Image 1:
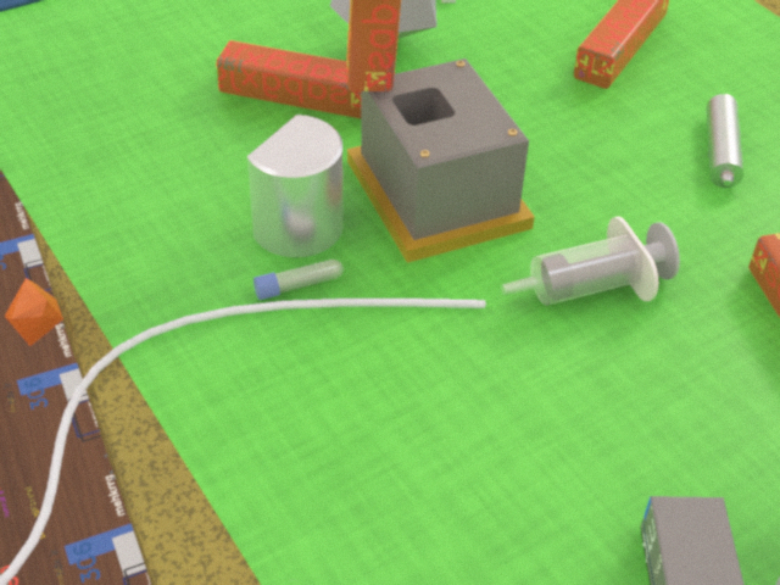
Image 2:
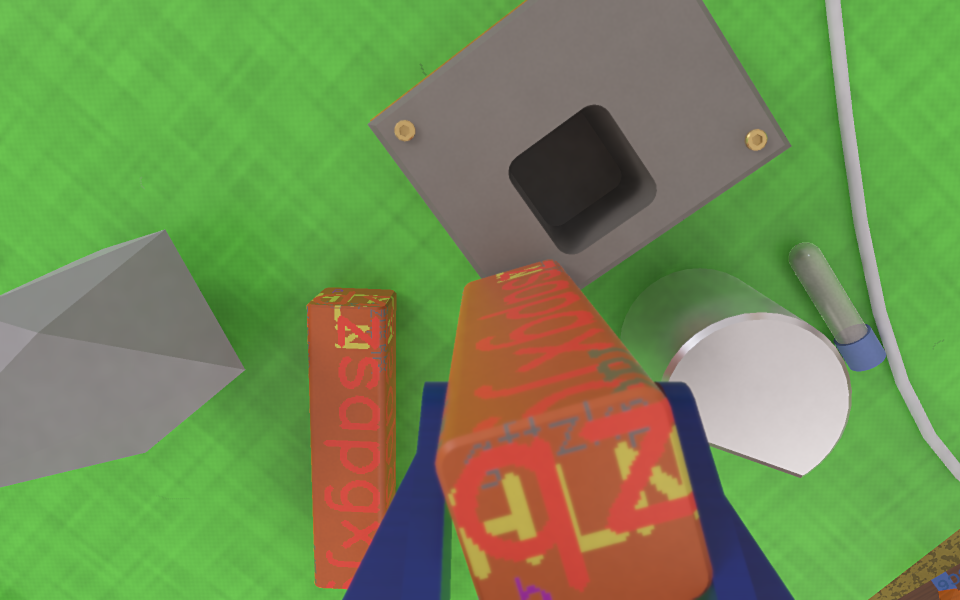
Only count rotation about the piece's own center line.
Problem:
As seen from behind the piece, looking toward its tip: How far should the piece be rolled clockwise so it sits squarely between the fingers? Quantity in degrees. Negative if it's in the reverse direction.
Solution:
16

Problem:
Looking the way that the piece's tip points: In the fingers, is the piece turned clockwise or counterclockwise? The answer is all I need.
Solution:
Counterclockwise

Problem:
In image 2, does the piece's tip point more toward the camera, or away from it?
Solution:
Away

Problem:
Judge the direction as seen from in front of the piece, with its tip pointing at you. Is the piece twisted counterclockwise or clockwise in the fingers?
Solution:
Clockwise

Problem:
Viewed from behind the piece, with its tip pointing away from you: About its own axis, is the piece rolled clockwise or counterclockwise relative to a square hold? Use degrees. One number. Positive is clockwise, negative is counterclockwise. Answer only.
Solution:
-16
